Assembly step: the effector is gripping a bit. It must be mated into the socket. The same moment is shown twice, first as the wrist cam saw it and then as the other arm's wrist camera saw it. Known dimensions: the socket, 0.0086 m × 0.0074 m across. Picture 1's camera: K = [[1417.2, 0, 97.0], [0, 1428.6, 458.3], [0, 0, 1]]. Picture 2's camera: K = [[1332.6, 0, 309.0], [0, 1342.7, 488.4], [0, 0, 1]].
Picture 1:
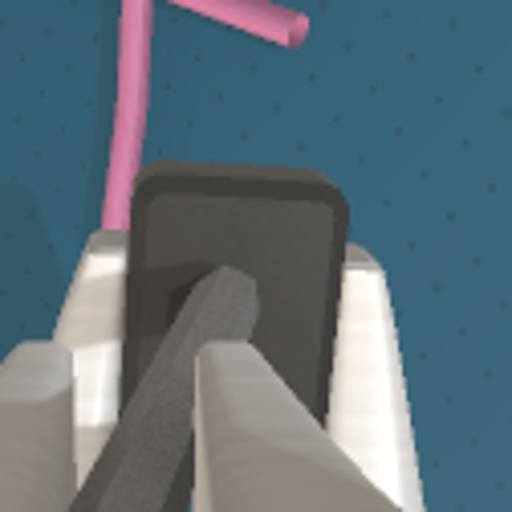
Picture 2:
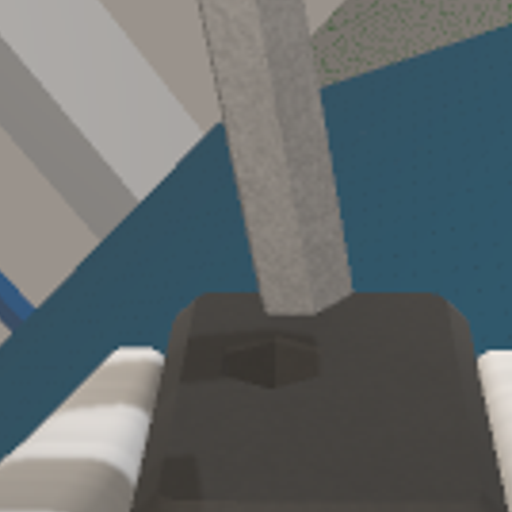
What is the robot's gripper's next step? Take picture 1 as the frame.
Tilt the bit's rear end 10 degrees right and 2 degrees up in the image, pivoting on its tip. Twist it 11 degrees clockwise, as seen from its rear end. Shift the bit 2.8 mm left and 2.5 mm down in the image. Then push it straight in.
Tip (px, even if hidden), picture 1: (227, 297)
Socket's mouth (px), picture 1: (201, 310)
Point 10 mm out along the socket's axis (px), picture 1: (205, 329)
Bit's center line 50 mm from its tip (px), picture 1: (160, 443)
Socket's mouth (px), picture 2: (272, 361)
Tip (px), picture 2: (306, 297)
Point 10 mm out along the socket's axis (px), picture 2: (271, 241)
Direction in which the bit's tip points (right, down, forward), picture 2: [0.17, 0.81, 0.56]
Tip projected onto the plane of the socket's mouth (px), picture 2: (306, 347)
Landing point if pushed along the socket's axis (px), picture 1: (225, 289)

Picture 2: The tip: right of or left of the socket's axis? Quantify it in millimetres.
Right, 2.7 mm

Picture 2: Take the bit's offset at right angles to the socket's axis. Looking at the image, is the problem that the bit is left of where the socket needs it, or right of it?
It's right of it.

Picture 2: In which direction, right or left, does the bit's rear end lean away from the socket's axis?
Left

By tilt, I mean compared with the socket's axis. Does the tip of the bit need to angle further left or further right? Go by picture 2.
Further left
